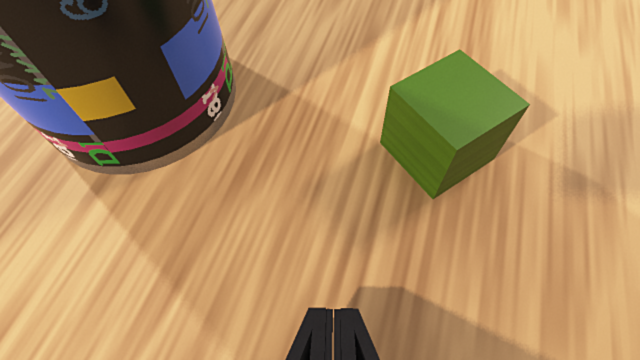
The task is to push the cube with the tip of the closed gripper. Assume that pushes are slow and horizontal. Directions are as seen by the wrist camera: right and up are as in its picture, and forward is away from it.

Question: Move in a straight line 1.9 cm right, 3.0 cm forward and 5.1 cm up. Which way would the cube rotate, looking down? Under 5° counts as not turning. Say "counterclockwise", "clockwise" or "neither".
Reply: clockwise

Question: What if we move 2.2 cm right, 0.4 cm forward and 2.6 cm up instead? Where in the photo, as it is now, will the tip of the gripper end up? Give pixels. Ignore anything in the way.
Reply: (426, 206)
